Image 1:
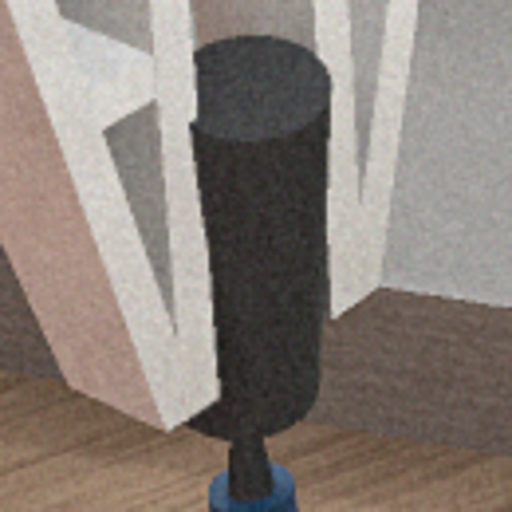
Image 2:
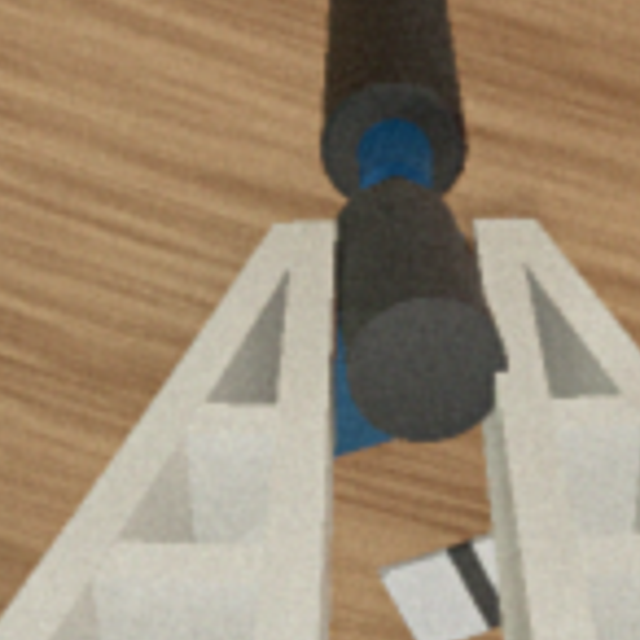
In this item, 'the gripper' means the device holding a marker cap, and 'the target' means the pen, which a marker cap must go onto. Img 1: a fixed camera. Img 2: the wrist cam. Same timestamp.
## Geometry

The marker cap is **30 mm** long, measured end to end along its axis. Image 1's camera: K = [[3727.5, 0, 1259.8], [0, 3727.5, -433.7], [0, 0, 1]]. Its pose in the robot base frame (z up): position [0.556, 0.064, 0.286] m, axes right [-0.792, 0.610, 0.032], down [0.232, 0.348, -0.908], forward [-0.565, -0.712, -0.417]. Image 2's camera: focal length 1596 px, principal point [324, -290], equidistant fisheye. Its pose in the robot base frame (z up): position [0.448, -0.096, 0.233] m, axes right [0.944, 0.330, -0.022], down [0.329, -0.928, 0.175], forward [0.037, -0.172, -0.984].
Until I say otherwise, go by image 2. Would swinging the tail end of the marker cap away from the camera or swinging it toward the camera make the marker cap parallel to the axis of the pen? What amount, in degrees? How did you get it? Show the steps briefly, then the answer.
If it were straight, the marker cap would be seen about 29° from end-on
It's seen about 18° from end-on
Its tail end leans 29 - 18 = 11° toward the camera, so its leading end points away from the camera
=> Away, 11 degrees
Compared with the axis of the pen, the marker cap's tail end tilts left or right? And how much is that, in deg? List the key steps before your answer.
Leading end at [394, 239]
30 mm back along its center line: [427, 371]
If it were straight, that would be at [402, 444]
The difference has a component of 27.8 px right
At about 14.69 px/mm, that's 27.8 / 14.69 = 1.9 mm
Its tail end leans asin(1.9 / 30) = 4° that way, so its leading end points left
=> Right, 4 degrees
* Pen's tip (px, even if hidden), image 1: [245, 426]
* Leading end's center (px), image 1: [244, 388]
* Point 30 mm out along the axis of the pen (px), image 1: [210, 86]
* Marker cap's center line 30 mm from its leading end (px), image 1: [251, 88]
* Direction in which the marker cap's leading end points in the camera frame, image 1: [-0.17, 0.82, 0.54]
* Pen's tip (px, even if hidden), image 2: [397, 221]
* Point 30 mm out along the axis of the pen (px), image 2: [405, 417]
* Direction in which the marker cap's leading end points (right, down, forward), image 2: [-0.03, 0.02, 1.00]
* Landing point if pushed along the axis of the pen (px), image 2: [394, 221]
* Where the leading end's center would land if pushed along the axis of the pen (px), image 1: [247, 425]
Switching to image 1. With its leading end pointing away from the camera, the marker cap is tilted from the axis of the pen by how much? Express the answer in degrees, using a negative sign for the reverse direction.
11
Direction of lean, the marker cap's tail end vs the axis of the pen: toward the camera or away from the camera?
Toward
